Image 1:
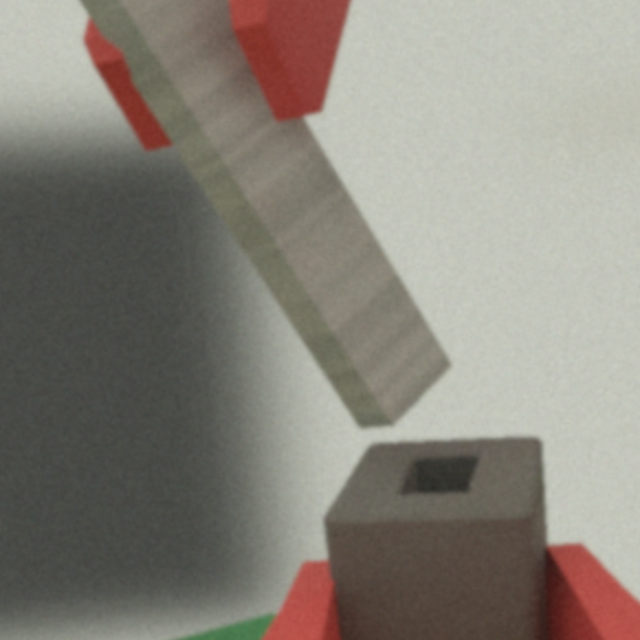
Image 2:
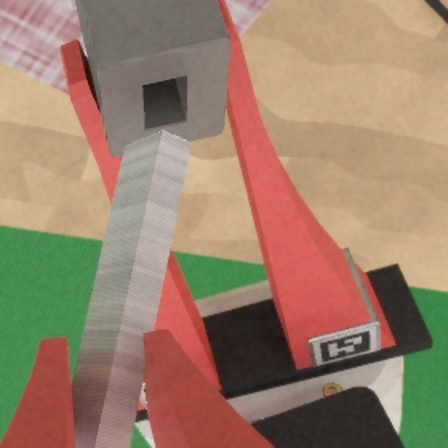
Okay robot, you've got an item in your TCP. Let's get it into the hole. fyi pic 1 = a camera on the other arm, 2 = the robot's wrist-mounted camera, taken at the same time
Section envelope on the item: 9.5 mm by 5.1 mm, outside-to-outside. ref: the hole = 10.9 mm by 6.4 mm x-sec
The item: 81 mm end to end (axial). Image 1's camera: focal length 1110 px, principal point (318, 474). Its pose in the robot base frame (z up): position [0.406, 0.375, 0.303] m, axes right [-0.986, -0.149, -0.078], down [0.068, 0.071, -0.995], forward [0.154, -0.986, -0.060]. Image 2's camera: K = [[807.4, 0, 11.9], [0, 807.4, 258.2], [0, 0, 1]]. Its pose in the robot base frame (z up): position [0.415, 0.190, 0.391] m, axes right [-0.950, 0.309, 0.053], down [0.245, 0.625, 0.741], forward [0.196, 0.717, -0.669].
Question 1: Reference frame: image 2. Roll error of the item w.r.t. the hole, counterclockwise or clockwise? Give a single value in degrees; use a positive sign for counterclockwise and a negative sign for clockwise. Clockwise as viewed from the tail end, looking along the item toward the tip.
-37
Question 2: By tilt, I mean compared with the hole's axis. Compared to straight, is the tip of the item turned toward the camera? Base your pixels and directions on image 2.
Yes
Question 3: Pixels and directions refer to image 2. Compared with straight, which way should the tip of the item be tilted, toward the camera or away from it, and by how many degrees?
Away from the camera, 9°
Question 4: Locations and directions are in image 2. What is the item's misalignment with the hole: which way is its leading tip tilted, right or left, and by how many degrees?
Right, 25 degrees
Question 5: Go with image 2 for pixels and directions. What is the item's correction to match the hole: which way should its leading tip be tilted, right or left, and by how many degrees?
Left, 25 degrees
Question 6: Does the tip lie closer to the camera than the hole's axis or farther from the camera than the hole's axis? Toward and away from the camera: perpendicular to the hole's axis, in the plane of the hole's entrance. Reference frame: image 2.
closer
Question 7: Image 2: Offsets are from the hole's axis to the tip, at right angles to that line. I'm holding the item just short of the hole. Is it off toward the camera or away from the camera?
It's off toward the camera.
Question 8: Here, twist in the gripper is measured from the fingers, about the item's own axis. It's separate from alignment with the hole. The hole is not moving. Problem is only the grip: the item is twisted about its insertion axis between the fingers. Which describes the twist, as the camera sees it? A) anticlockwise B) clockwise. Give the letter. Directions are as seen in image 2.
B
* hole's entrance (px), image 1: (439, 473)
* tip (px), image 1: (406, 398)
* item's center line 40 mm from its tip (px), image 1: (165, 13)
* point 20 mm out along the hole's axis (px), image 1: (422, 264)
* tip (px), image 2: (157, 143)
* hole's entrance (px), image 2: (165, 104)
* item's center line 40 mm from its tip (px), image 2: (98, 420)
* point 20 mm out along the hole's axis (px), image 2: (197, 219)
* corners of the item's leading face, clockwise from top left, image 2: (125, 144), (162, 128), (192, 142), (153, 156)
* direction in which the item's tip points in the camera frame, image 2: [0.23, -0.95, 0.21]
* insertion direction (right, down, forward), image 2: [-0.13, -0.87, 0.47]
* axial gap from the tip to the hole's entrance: 7 mm
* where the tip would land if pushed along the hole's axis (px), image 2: (147, 103)
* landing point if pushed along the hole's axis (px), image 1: (413, 470)
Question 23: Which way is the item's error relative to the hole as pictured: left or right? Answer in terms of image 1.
Left
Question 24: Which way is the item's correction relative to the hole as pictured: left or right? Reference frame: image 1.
Right
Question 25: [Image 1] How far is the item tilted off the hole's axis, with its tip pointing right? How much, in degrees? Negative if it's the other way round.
25
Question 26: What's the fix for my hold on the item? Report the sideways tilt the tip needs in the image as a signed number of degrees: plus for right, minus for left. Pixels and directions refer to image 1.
-25°
